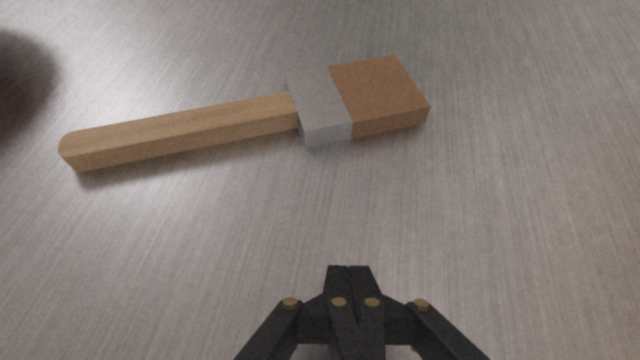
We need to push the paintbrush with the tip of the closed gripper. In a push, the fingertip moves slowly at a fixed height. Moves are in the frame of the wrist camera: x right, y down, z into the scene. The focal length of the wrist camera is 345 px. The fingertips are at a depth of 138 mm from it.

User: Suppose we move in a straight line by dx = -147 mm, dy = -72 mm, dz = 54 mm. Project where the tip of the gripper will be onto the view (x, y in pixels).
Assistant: (75, 119)

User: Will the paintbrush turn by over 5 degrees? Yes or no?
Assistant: Yes

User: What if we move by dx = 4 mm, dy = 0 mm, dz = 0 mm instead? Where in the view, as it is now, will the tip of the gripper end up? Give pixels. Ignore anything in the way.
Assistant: (357, 276)

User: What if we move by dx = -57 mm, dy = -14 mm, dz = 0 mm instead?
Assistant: (205, 240)
